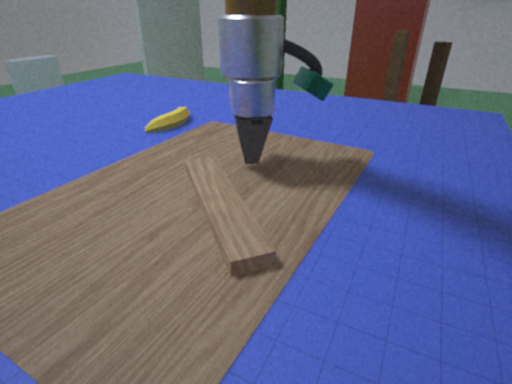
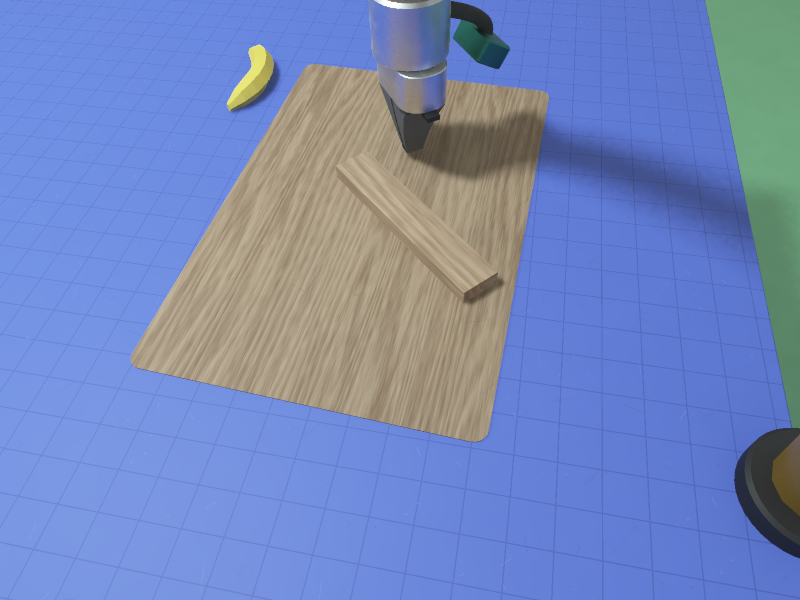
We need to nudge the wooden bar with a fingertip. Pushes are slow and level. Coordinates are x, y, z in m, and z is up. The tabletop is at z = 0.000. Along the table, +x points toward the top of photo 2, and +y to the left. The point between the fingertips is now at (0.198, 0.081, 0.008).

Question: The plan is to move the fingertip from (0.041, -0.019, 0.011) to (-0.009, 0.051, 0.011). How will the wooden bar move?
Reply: It slides, and turns clockwise by about 25° (seen from above).
